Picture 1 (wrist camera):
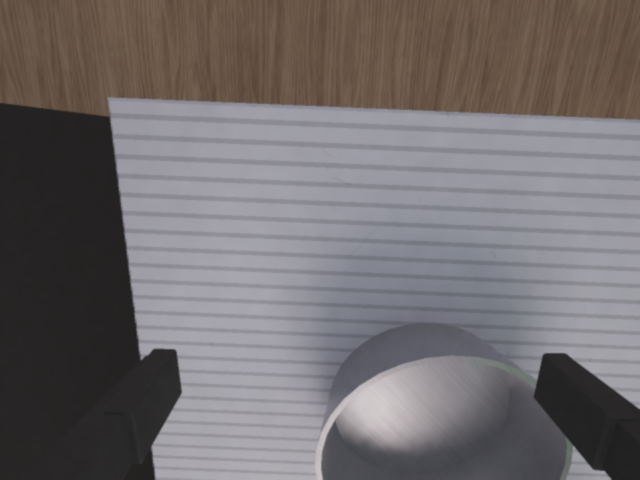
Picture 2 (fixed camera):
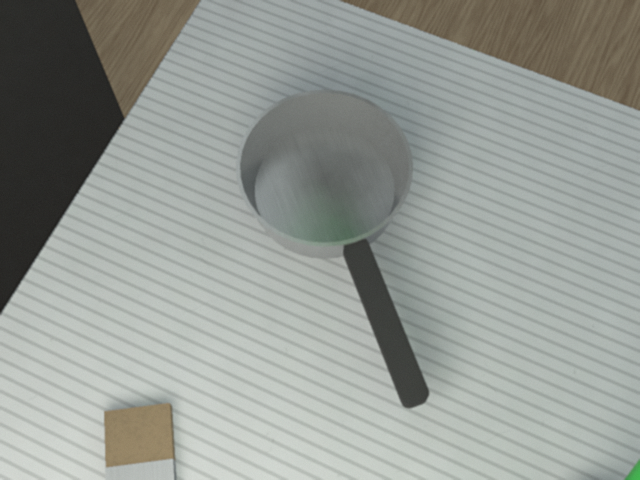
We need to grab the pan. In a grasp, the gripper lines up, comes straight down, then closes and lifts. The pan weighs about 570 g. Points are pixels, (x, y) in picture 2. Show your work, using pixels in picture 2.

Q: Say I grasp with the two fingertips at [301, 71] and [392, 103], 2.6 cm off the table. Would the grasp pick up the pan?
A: Way in: clear.
Between the pads: nothing. They close 1.3 cm to the side of it.
Answer: No
